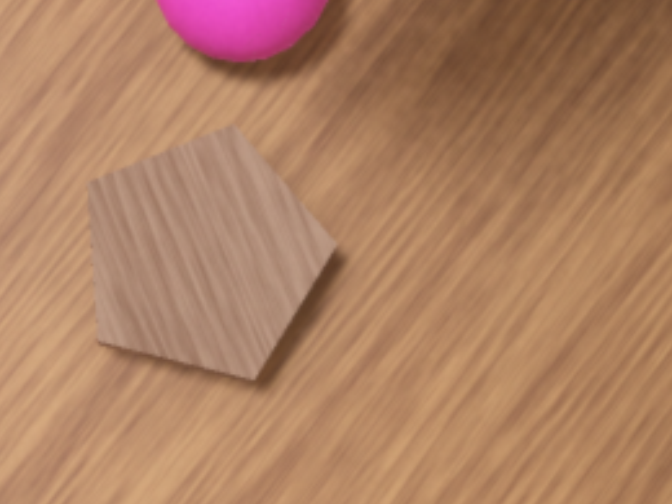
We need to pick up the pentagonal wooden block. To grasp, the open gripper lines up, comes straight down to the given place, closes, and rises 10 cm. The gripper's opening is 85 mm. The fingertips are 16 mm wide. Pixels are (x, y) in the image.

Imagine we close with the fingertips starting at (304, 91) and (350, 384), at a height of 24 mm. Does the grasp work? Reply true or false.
false
